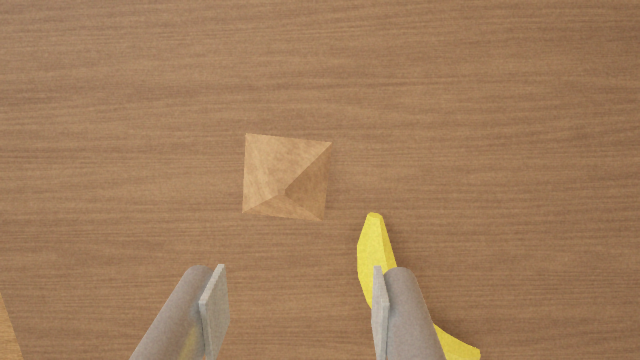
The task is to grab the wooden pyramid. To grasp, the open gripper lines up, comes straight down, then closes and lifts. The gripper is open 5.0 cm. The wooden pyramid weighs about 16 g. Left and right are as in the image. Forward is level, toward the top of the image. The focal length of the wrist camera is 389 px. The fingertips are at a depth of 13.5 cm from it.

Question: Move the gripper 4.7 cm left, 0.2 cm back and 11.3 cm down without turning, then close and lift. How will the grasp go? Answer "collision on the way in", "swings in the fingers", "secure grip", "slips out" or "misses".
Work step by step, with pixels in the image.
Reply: Open fingertips: [199, 187] and [278, 187]
Their height above the table: 1.5 cm
Way in: a finger hits the wooden pyramid at [277, 194].
Answer: collision on the way in
